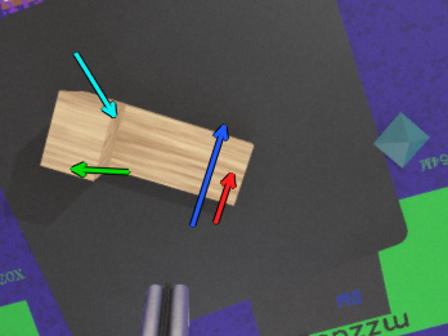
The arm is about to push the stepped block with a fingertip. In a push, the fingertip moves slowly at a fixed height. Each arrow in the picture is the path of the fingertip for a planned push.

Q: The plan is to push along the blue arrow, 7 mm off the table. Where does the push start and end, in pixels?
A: From [192, 225] to [223, 127]

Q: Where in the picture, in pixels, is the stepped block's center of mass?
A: [130, 142]

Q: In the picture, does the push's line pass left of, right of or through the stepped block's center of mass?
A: Right of it

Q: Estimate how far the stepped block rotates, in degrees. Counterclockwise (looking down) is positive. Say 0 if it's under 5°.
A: 37
